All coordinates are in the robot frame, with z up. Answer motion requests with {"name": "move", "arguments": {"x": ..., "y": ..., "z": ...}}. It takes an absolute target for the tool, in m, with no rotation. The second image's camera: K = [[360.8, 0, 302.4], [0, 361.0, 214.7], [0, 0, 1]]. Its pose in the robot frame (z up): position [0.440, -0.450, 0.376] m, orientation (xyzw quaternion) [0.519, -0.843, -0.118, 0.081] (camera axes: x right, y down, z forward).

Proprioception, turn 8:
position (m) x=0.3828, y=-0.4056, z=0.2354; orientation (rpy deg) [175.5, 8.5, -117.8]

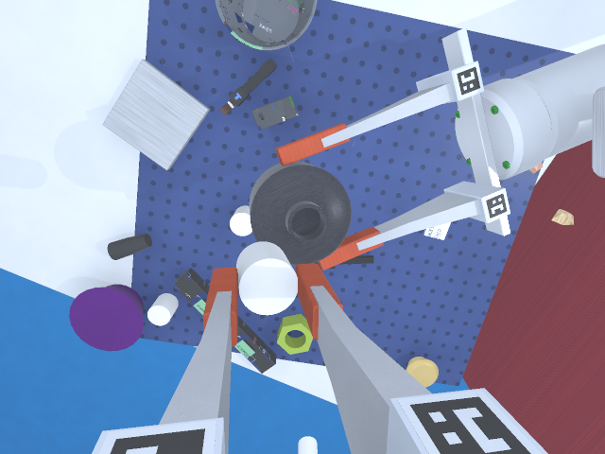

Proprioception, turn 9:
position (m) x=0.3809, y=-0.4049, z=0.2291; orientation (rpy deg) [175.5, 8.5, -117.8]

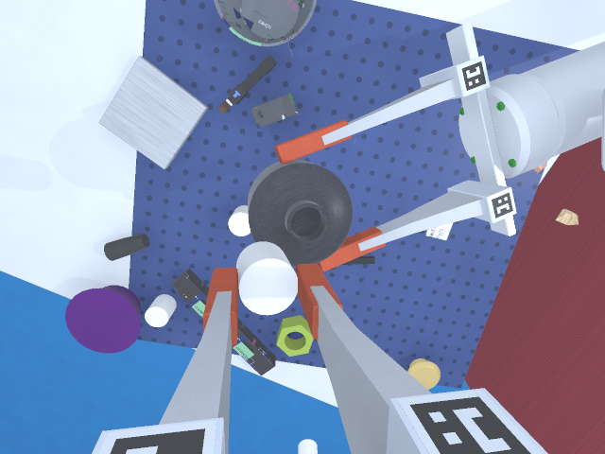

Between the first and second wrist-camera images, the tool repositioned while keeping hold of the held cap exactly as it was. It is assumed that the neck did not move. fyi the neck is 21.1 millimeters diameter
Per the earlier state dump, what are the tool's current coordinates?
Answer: x=0.3809, y=-0.4049, z=0.2291

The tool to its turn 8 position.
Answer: {"name": "move", "arguments": {"x": 0.3828, "y": -0.4056, "z": 0.2354}}

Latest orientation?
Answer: [175.5, 8.5, -117.8]
